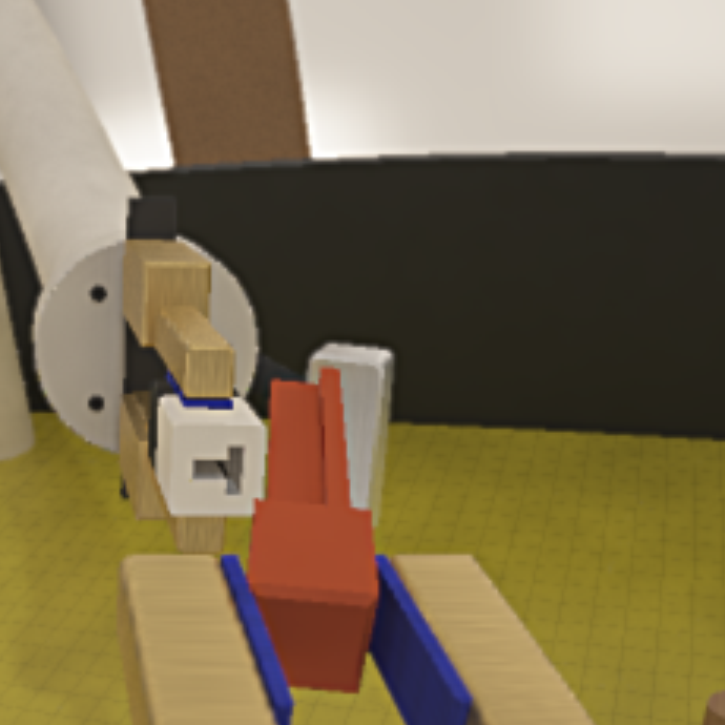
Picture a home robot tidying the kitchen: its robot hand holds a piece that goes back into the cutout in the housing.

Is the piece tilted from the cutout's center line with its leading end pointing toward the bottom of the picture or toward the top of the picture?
up
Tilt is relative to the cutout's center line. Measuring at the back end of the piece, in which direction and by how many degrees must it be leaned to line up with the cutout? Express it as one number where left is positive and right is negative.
-11°
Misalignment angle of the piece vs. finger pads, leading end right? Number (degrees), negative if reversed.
12
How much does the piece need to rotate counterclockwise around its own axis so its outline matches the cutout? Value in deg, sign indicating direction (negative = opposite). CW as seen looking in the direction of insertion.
0
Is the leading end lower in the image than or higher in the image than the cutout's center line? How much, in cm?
2.98 cm higher
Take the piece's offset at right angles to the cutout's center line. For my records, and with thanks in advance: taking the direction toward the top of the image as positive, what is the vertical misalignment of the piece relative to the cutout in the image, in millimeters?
+29.8 mm
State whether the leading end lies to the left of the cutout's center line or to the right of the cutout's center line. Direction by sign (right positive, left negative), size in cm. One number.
0.16
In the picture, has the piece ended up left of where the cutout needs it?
No
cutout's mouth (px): (218, 470)
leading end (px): (303, 394)
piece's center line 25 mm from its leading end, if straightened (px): (347, 438)
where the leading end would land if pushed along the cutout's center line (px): (234, 325)
